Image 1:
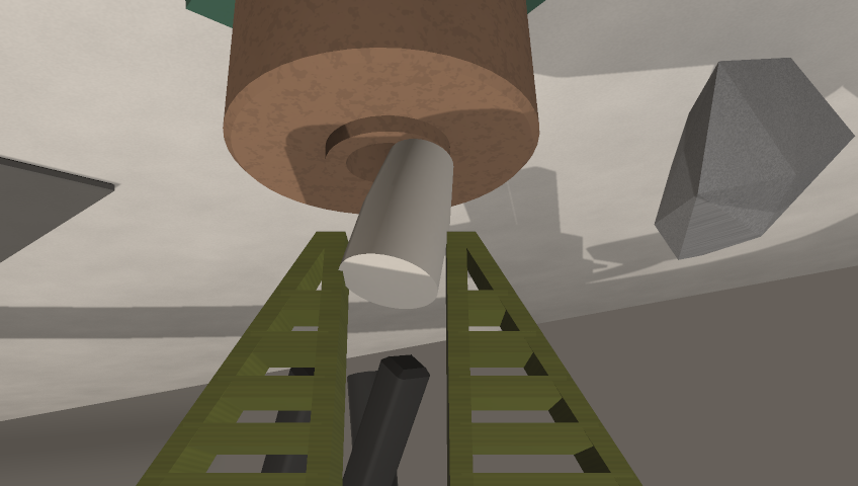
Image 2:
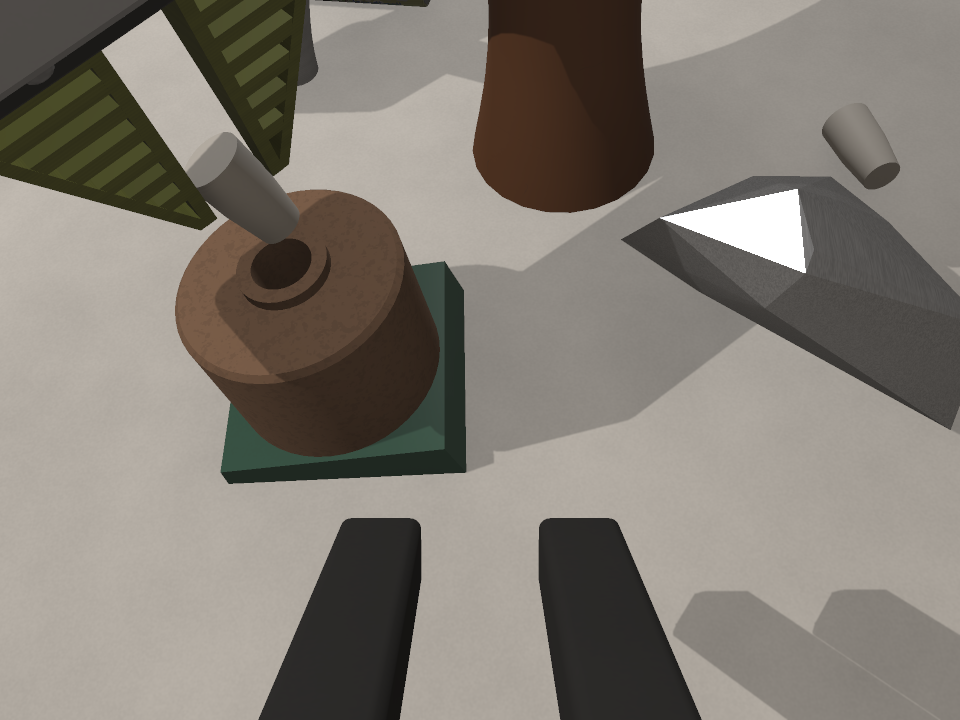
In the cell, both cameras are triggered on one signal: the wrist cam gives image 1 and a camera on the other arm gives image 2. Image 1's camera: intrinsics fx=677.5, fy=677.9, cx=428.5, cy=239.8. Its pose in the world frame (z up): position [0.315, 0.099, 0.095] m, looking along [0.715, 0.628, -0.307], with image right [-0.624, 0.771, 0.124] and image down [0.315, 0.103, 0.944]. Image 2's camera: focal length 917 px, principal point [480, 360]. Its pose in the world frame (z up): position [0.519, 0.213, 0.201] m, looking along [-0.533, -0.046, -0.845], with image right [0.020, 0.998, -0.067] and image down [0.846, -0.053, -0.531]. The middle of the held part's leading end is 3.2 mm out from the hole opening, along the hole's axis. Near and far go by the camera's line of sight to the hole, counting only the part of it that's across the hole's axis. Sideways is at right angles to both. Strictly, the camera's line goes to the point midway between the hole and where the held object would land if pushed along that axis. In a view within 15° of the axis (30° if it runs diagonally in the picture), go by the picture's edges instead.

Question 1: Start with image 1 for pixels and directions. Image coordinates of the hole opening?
[388, 164]
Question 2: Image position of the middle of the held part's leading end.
[420, 161]
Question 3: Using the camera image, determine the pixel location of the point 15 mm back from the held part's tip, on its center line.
[399, 240]
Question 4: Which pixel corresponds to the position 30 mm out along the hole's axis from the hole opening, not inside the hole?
[389, 342]
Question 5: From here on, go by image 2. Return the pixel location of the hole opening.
[281, 263]
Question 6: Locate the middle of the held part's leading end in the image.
[280, 224]
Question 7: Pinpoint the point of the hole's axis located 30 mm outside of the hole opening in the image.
[222, 166]
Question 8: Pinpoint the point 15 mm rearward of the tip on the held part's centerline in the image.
[234, 181]
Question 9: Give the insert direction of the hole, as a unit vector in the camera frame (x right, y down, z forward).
[0.19, 0.52, 0.83]
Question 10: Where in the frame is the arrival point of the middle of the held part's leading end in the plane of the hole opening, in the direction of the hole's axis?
[285, 233]
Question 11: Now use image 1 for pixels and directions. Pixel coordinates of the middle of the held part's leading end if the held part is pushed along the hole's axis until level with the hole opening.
[420, 143]
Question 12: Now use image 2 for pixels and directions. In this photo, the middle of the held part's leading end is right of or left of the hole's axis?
right
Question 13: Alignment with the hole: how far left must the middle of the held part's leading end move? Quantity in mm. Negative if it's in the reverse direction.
4
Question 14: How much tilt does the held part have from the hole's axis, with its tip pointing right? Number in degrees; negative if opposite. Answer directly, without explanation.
15
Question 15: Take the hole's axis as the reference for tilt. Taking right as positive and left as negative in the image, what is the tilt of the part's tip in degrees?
15°
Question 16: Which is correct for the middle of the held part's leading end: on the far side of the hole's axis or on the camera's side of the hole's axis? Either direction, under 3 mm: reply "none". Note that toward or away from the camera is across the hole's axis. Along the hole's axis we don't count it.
far side
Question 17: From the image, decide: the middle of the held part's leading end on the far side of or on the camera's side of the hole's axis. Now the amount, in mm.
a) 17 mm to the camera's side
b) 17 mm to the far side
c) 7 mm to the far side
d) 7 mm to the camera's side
c
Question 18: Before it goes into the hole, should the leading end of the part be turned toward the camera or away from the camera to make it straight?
away
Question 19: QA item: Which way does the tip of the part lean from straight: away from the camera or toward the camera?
The tip leans 10° toward the camera.
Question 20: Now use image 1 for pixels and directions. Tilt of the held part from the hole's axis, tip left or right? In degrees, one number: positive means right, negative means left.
13
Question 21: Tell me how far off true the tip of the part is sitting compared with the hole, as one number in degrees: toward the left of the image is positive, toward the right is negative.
-13°
